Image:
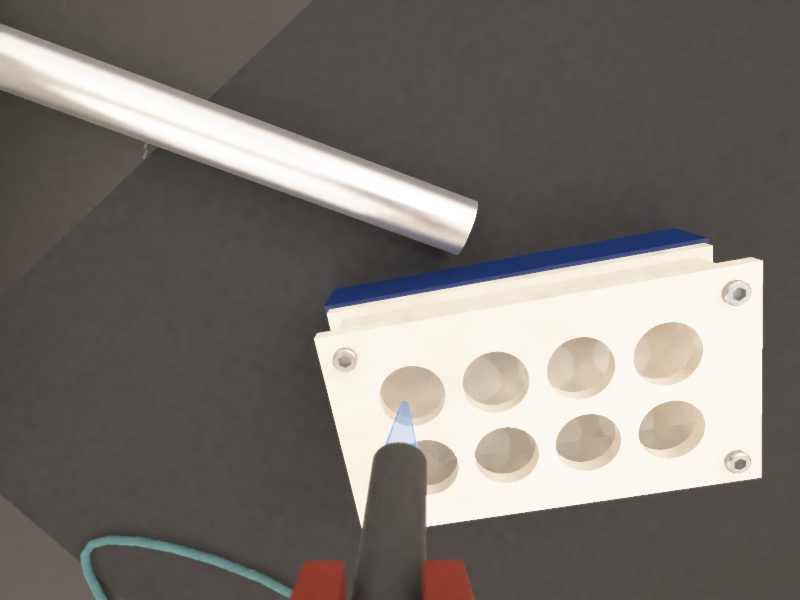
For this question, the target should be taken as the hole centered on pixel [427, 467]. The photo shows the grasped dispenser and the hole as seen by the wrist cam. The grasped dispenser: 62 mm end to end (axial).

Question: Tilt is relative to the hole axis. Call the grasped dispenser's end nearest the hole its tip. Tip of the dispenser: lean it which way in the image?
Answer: Left

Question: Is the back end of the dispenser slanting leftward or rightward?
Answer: It slants leftward.

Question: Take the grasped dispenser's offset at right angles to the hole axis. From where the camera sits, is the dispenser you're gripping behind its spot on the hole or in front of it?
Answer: In front

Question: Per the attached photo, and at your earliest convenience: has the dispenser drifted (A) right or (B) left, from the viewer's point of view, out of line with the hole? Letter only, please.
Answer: B

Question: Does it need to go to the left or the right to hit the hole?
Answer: right

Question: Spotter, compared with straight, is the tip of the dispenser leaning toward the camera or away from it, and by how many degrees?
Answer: Toward the camera, 8°

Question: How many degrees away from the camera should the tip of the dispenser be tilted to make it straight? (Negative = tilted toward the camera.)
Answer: 8°
